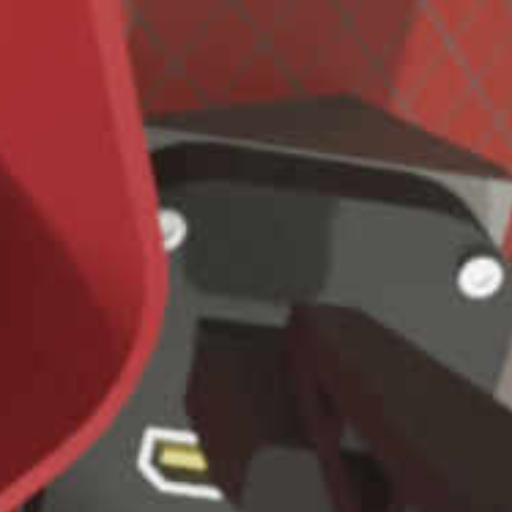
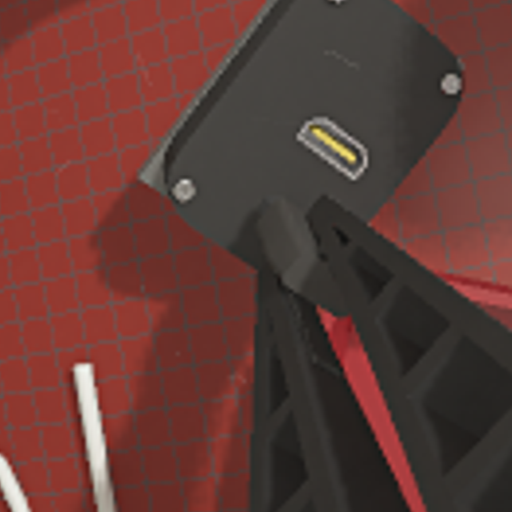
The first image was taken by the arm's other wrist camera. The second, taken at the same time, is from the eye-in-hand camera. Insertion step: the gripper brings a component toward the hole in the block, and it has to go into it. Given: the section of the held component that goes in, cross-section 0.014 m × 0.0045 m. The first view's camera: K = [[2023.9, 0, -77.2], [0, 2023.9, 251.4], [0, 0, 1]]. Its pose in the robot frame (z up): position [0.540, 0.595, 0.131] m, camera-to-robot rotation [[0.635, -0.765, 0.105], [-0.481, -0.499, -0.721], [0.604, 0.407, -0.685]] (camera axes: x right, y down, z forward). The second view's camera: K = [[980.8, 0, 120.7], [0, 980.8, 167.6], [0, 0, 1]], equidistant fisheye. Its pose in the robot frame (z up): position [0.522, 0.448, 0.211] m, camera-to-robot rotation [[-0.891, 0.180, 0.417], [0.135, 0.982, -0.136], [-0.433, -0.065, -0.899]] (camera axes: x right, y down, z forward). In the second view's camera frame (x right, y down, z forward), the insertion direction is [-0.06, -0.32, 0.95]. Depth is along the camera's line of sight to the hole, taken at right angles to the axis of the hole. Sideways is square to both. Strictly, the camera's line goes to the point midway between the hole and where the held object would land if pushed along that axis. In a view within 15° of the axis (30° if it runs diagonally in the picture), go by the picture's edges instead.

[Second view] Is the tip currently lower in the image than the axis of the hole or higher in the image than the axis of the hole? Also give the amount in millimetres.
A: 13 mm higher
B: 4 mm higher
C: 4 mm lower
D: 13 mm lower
D

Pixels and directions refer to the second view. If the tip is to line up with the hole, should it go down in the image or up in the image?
up

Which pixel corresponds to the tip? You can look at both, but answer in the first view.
[263, 345]

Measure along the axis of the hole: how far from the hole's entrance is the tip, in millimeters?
4 mm

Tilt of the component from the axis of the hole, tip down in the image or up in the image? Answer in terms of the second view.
up

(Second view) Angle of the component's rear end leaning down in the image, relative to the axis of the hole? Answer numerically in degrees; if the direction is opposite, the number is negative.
2

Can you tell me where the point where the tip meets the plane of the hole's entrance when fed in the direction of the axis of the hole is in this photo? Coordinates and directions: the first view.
[256, 326]

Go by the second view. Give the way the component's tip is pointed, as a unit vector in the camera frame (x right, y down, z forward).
[-0.03, -0.36, 0.93]

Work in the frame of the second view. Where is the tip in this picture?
[291, 215]

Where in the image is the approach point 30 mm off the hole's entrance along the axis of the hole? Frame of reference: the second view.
[380, 198]

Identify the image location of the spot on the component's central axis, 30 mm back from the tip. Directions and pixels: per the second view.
[323, 285]

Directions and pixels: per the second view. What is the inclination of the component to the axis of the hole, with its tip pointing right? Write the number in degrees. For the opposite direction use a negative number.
1

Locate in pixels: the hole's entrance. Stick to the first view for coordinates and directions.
[218, 468]

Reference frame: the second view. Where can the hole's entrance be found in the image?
[335, 146]

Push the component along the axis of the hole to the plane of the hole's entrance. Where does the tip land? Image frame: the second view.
[286, 207]

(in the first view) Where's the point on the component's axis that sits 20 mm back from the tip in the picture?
[307, 438]

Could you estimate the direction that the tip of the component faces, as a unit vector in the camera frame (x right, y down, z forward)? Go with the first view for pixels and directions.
[-0.03, -0.36, 0.93]

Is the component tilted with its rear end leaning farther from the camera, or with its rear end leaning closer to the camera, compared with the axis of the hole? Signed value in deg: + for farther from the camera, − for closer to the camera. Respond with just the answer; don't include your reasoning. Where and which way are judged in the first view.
-2

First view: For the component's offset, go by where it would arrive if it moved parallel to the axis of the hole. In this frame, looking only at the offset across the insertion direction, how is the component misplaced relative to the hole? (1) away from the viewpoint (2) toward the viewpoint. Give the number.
2

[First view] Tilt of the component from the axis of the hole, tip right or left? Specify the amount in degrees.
left, 1°
